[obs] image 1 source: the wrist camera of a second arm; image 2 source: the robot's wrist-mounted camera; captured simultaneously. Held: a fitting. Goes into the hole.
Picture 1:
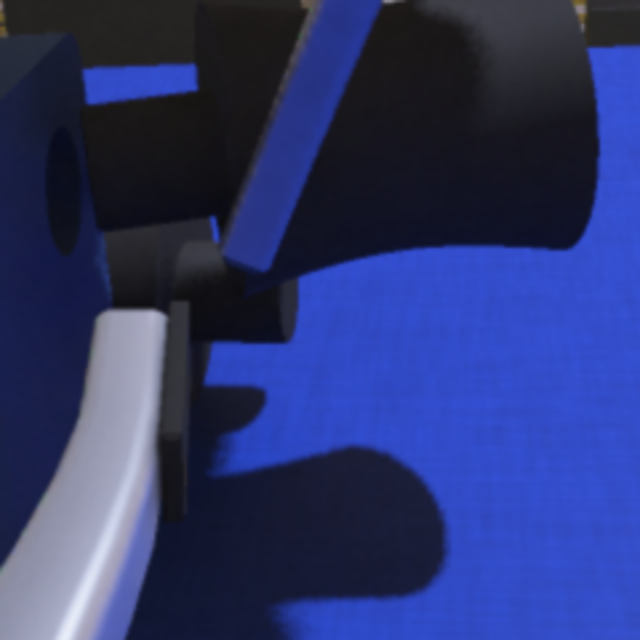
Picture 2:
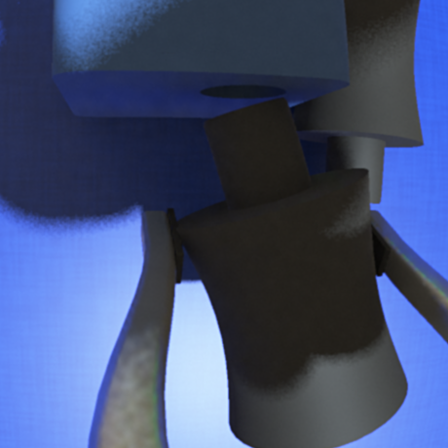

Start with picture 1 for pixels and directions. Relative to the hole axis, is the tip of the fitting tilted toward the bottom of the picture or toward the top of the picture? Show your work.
Tip at (88, 169)
50 mm back along its center line: (363, 131)
If it were straight, that would be at (371, 161)
The difference has a component of 31.1 px toward the top of the picture
At about 5.71 px/mm, that's 31.1 / 5.71 = 5.4 mm
Its tail end leans asin(5.4 / 50) = 6° that way, so its tip points toward the bottom of the picture
Answer: down

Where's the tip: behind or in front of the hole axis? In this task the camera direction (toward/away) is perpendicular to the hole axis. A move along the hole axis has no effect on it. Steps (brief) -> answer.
Picture 1: tip at (88, 169), hole at (64, 191)
Picture 2: tip at (244, 109), hole at (243, 92)
Let g be the gap along the axis, d the offset away from picture 1's camera, and s the offset downward in picture 1
s ≈ -3.7 mm
In picture 1 it looks 4.4 mm out along the axis: 0.96 g + 0.27 d = 4.4
In picture 2 it looks 0.1 mm across the axis (right is positive): 0.83 d - 0.56 s = 0.1
Solving: g = 5.3 mm, d = -2.4 mm
Answer: in front

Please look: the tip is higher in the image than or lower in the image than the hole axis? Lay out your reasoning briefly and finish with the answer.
Tip at (88, 169), hole at (64, 191)
Gap along the axis ≈ 5.3 mm
Pushed straight in, it lands at (60, 170)
Its miss has a component of 21.0 px toward the top of the picture
Scale that way ≈ 5.62 px/mm
Offset = 21.0 / 5.62 = 3.7 mm
Answer: higher

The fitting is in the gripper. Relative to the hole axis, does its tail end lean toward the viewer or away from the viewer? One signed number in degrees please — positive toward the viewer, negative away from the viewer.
-16
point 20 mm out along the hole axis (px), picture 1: (173, 188)
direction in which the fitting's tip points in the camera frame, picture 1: [-0.98, 0.15, -0.10]
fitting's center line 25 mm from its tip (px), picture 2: (271, 202)
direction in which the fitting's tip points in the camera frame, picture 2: [-0.30, -0.95, -0.04]
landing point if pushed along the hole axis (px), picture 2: (243, 89)

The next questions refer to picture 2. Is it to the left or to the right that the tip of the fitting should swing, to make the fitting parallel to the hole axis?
right
